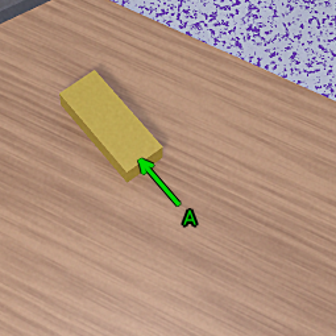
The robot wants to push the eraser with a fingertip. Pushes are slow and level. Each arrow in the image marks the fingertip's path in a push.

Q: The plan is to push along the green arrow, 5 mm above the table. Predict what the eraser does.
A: It slides along with almost no turn.
